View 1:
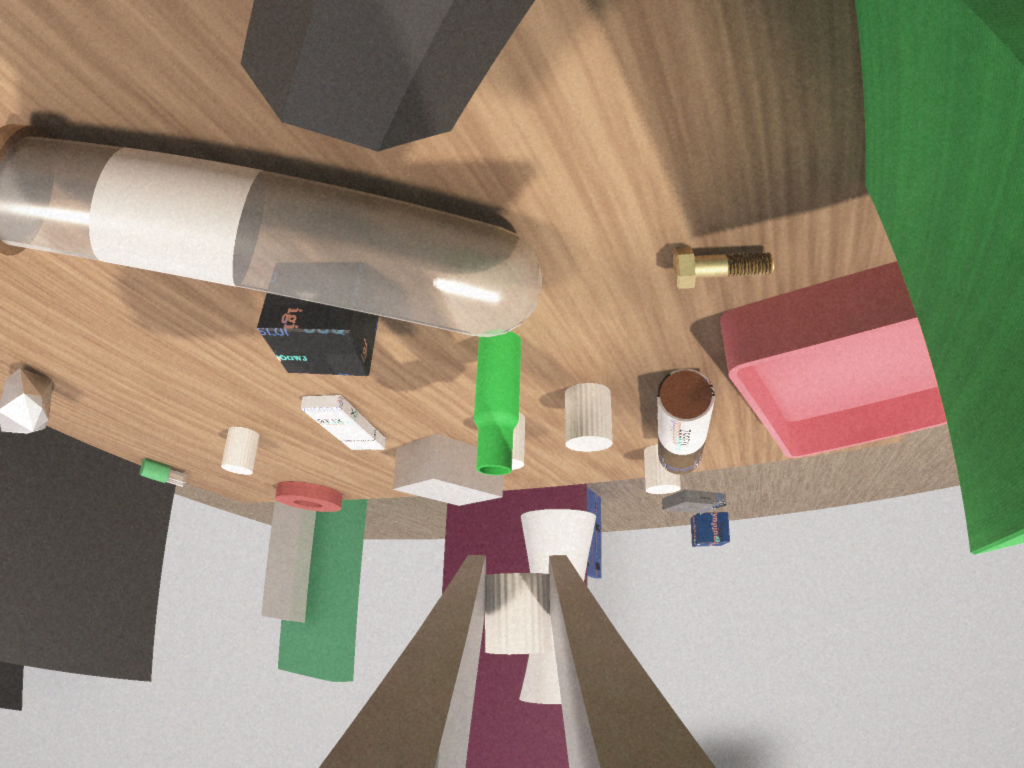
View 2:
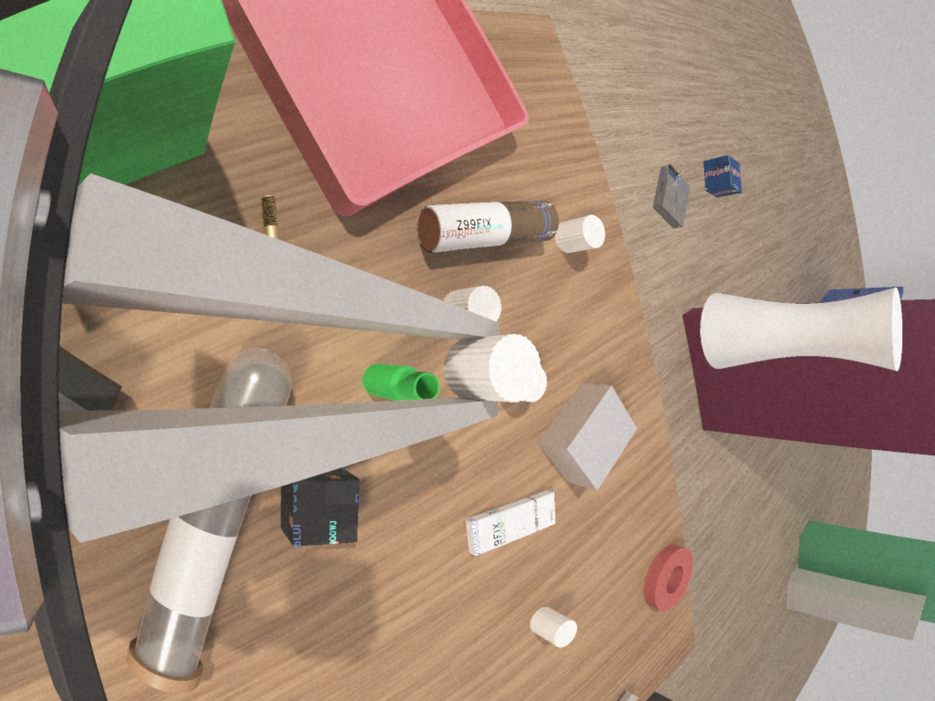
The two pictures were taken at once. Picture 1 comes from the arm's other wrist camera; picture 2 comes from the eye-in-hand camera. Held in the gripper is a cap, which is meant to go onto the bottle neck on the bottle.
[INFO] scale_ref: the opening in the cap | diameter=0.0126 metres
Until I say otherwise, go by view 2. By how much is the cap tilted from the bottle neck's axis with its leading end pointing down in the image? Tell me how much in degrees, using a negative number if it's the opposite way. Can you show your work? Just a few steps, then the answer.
Leading end at (468, 369)
20 mm back along its center line: (512, 368)
If it were straight, that would be at (510, 372)
The difference has a component of 4.1 px up in the image
At about 3.77 px/mm, that's 4.1 / 3.77 = 1.1 mm
Its tail end leans asin(1.1 / 20) = 3° that way, so its leading end points down in the image
Answer: 3
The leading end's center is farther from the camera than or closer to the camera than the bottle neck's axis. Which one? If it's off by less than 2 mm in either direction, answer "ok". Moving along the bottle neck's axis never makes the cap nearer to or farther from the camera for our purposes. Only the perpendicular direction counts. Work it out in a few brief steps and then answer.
View 2: leading end at (468, 369), bottle neck at (426, 387)
View 1: leading end at (516, 575), bottle neck at (494, 470)
Let g be the gap along the axis, d the offset away from view 2's camera, and s the offset downward in view 2
s ≈ -7.4 mm
In view 2 it looks 11.5 mm out along the axis: 0.49 g + 0.87 d + 0.04 s = 11.5
In view 1 it looks 29.1 mm out along the axis: 0.96 g + 0.28 d - 0.01 s = 29.1
Solving: g = 31.4 mm, d = -4.2 mm
Answer: closer
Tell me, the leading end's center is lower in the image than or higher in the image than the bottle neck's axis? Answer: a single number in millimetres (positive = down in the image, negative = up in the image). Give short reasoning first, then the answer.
Leading end at (468, 369), bottle neck at (426, 387)
Gap along the axis ≈ 31.3 mm
Pushed straight on, it lands at (419, 365)
Its miss has a component of 20.9 px up in the image
Scale that way ≈ 2.84 px/mm
Offset = 20.9 / 2.84 = 7.4 mm
Answer: -7.4
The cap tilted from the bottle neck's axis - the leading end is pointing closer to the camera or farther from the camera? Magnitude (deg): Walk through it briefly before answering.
If it were straight, the cap would be seen about 34° from end-on
It's seen about 35° from end-on
Its tail end leans 35 - 34 = 1° farther from the camera, so its leading end points closer to the camera
Answer: 1 degree closer
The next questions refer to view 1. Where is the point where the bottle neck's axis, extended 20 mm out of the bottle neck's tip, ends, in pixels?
(491, 536)
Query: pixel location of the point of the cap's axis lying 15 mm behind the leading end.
(518, 628)
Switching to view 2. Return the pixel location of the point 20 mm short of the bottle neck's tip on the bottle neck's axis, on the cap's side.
(457, 391)
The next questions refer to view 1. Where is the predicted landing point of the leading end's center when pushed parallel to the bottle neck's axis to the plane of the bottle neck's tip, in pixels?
(519, 468)
